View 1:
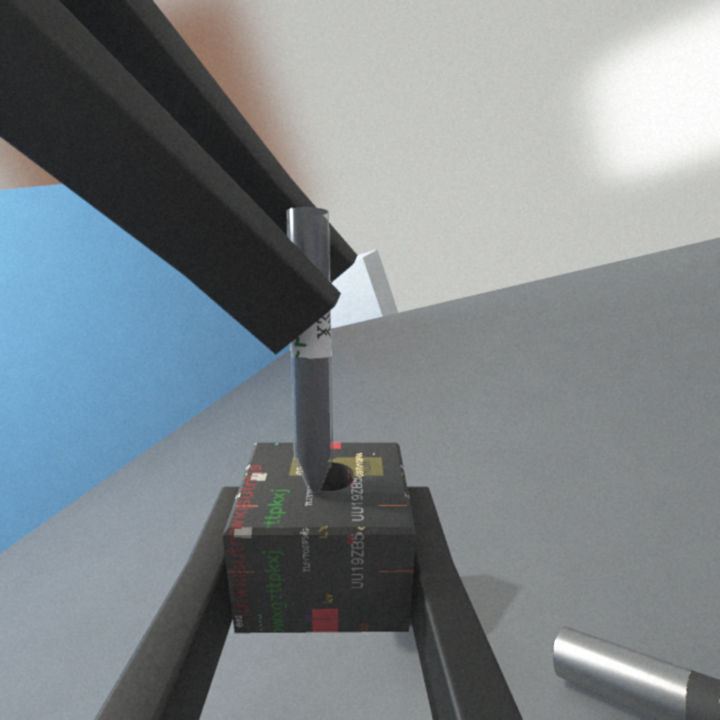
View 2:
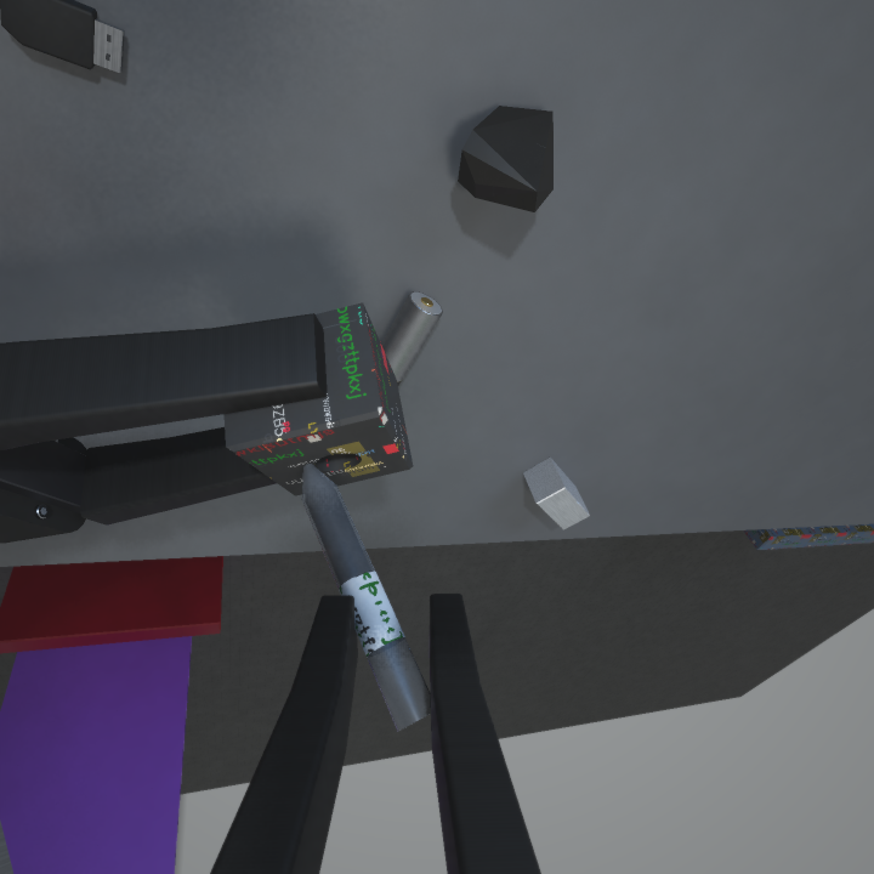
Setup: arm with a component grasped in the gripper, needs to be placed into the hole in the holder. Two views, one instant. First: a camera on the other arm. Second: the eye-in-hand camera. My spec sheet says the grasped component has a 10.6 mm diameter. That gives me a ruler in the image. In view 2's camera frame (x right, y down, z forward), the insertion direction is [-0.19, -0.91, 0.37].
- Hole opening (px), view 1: [330, 475]
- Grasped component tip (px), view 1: [314, 492]
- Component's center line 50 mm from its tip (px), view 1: [310, 306]
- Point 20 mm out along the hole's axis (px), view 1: [329, 414]
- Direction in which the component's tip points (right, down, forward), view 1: [0.01, 0.99, 0.10]
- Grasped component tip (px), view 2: [307, 466]
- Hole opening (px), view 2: [338, 462]
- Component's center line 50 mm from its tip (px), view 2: [377, 626]
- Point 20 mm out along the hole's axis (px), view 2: [347, 527]
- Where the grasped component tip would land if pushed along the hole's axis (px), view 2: [307, 464]
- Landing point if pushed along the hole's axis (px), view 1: [314, 493]

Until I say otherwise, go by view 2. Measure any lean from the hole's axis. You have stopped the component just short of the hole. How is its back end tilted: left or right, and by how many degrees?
Right, 15°

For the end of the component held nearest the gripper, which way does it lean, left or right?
right

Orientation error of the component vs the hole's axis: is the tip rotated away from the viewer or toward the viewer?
Away

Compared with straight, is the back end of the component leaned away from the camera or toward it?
Toward the camera

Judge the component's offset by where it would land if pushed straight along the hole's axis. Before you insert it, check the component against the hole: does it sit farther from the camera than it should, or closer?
Closer

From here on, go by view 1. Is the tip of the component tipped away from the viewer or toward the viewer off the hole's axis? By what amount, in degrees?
Toward, 16°

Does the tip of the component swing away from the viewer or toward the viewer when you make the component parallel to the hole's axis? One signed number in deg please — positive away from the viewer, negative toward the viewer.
16

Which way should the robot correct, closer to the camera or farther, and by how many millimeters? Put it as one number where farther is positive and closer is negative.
+7.8 mm

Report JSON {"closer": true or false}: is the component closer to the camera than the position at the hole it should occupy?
{"closer": true}
